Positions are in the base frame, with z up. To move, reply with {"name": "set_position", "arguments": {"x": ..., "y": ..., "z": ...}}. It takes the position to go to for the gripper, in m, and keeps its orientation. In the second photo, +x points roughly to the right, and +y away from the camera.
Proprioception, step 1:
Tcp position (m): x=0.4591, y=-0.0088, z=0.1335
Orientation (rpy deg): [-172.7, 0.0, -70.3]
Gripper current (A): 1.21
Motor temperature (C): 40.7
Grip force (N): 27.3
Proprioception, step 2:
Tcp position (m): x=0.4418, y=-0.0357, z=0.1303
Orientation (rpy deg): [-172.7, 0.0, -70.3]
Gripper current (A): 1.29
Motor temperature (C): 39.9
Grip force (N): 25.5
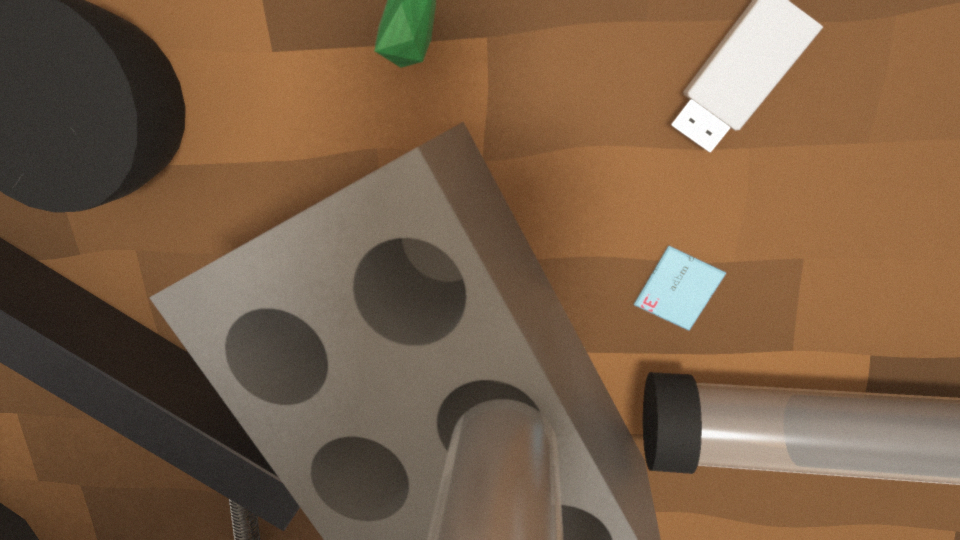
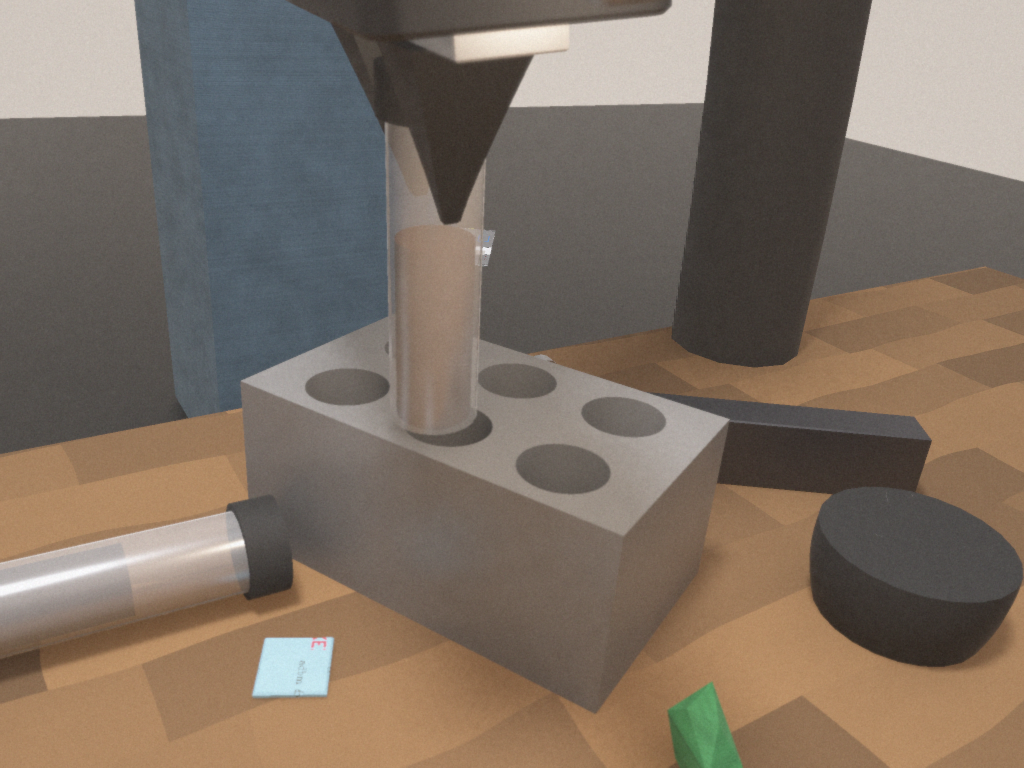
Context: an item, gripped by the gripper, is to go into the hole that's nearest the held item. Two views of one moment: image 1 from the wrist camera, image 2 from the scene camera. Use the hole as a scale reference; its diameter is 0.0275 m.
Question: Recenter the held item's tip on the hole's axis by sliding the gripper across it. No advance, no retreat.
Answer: {"name": "set_position", "arguments": {"x": 0.4464, "y": -0.0361, "z": 0.1303}}
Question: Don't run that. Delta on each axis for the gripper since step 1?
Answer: x=-0.0173, y=-0.0269, z=-0.0032
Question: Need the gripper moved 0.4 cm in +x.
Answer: {"name": "set_position", "arguments": {"x": 0.4458, "y": -0.0357, "z": 0.1303}}
